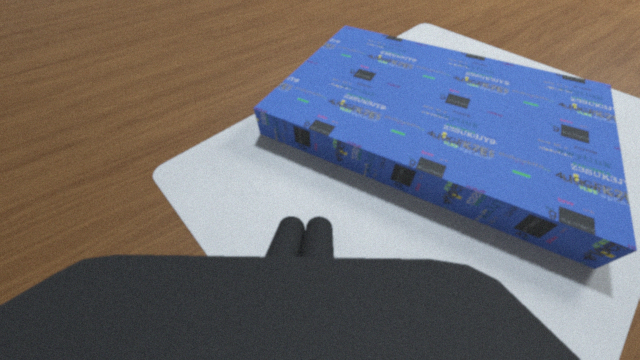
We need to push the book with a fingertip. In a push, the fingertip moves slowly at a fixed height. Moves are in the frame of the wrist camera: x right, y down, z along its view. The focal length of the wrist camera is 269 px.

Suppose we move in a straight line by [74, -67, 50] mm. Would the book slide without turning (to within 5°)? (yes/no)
yes

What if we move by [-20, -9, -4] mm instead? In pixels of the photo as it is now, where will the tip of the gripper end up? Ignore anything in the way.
[261, 213]

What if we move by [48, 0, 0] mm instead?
[404, 232]

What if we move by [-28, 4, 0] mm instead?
[247, 240]

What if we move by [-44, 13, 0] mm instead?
[213, 258]

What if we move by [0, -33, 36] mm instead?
[308, 167]

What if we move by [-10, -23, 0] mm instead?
[285, 184]
